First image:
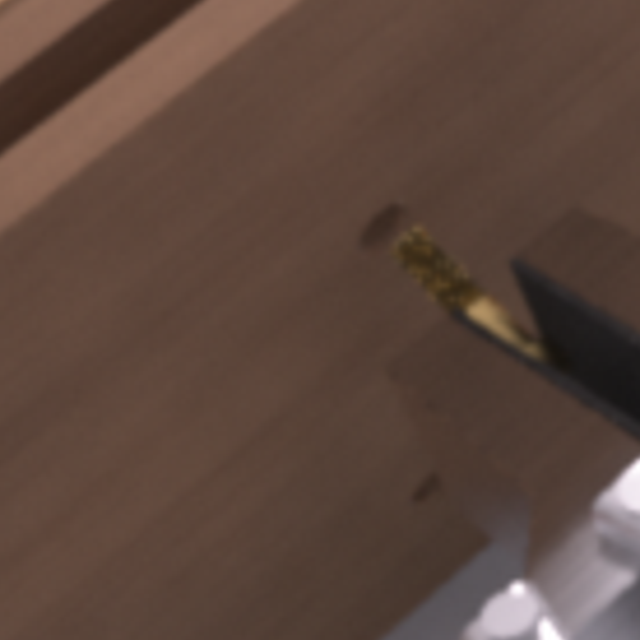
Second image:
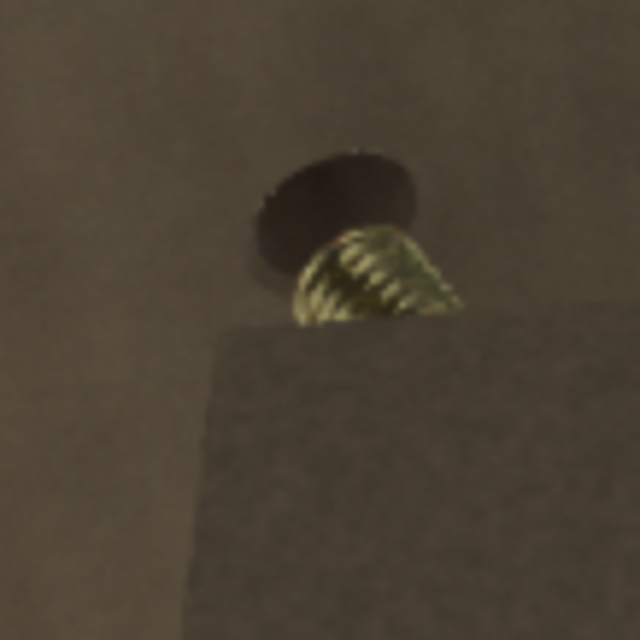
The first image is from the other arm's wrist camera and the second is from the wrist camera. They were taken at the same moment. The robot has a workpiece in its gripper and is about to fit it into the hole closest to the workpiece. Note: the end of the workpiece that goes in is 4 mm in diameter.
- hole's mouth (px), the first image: (382, 229)
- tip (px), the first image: (405, 240)
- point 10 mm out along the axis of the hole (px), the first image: (459, 298)
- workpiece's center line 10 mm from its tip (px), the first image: (482, 318)
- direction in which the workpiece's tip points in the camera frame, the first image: [-0.70, -0.70, 0.11]
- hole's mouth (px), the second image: (341, 228)
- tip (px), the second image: (352, 275)
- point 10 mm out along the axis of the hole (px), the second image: (447, 478)
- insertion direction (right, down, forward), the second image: [-0.35, -0.68, 0.64]
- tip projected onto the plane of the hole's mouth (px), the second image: (328, 218)
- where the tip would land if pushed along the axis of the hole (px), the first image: (387, 224)
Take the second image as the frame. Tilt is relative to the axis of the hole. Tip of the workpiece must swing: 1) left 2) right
2
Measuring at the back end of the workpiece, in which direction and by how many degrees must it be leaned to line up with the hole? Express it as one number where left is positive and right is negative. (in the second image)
+11°
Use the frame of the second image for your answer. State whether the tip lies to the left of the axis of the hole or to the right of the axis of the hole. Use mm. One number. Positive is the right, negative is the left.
-0.3
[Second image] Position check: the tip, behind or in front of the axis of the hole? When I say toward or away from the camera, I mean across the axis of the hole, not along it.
in front
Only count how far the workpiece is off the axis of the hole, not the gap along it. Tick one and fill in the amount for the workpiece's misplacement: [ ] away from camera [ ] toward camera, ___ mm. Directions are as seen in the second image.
Toward camera, 0.6 mm
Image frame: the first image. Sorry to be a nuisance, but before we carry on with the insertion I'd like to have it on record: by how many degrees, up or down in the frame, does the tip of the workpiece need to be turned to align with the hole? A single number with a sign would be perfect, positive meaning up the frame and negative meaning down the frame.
-3°
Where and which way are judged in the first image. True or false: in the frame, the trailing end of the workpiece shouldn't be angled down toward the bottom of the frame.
True
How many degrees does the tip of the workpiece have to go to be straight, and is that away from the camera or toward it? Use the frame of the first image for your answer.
11°, away from the camera
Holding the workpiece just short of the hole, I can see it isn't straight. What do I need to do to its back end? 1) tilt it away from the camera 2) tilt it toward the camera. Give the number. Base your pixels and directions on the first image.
2
